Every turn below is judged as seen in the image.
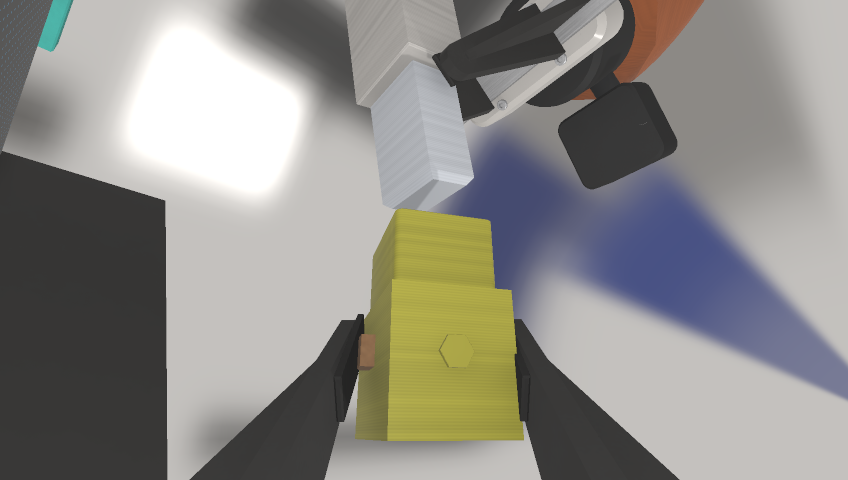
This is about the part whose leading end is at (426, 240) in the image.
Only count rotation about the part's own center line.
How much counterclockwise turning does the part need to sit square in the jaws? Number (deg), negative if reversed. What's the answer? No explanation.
+17
